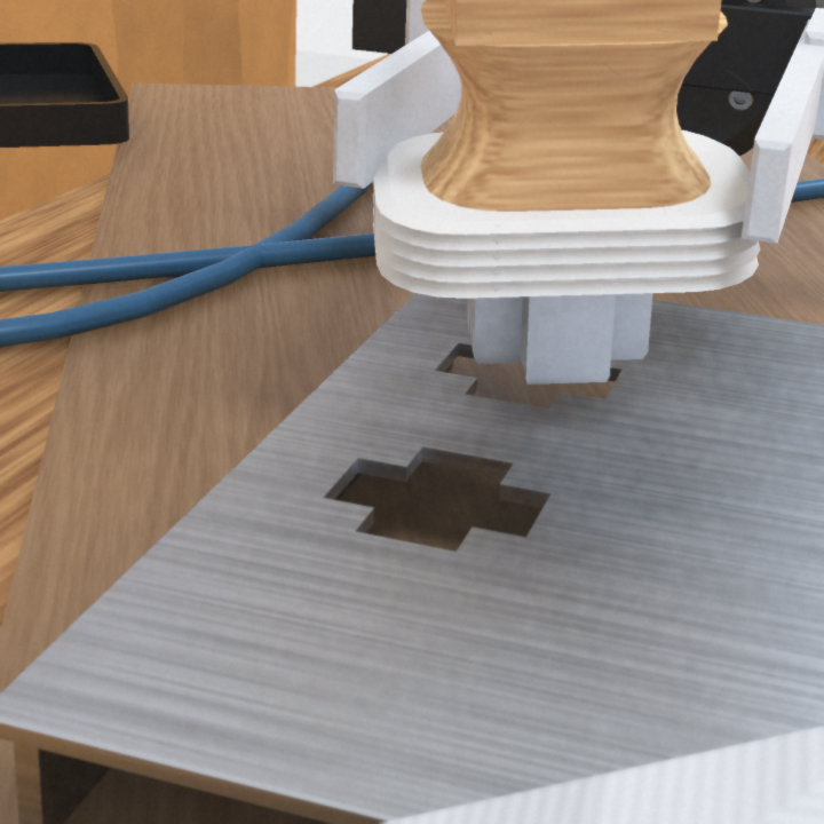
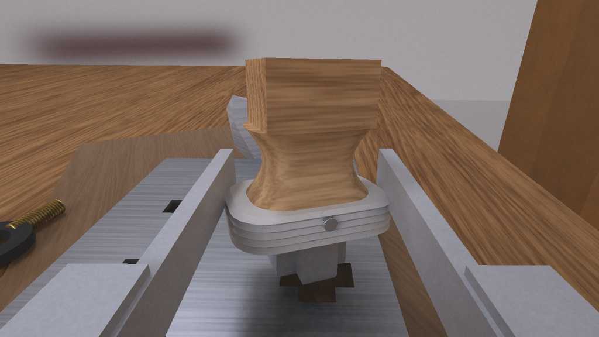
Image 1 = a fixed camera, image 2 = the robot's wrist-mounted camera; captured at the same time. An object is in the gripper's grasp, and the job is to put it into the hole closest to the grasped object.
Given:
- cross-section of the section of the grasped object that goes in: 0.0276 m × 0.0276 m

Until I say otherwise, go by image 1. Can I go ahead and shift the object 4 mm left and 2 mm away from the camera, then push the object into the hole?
No. Tilt the object's rear end 7 deg away from the camera, pivoting on its tip. Roll it 22 deg clockwise, as seen from its rear end. Then make that move, and guide it straight in.
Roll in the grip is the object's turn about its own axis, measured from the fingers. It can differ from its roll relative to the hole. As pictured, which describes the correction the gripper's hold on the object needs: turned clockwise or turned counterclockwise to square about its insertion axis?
It needs to be turned clockwise.
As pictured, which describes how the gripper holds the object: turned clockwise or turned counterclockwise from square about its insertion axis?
It's held turned counterclockwise from square.
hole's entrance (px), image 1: (529, 370)
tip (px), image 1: (555, 343)
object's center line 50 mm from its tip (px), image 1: (570, 40)
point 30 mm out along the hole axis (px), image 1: (543, 193)
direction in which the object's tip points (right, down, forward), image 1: [0.00, 0.86, 0.51]
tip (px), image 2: (306, 260)
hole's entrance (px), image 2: (316, 273)
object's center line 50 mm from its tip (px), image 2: (307, 135)
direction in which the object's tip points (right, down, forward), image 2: [-0.01, 0.96, 0.29]
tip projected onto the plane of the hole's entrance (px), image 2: (306, 272)
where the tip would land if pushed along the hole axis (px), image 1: (552, 375)
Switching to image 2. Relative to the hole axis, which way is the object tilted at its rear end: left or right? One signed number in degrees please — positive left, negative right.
0
